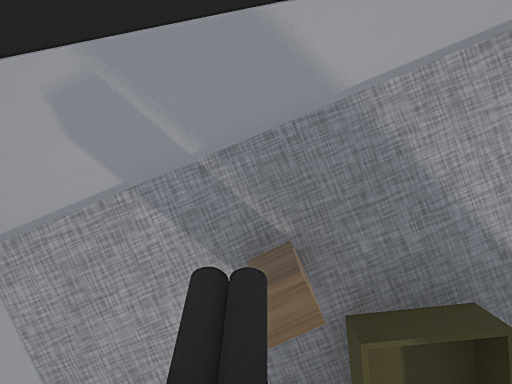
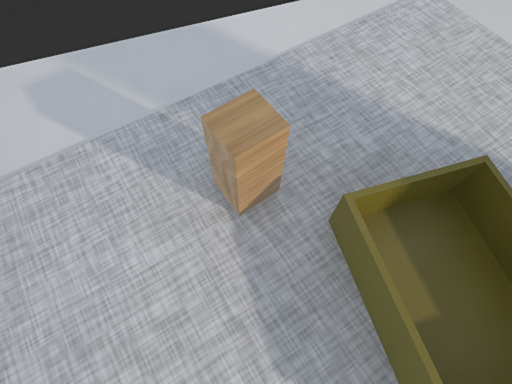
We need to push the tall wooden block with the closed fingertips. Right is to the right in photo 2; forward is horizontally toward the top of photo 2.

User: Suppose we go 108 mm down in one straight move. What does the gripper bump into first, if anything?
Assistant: The tall wooden block
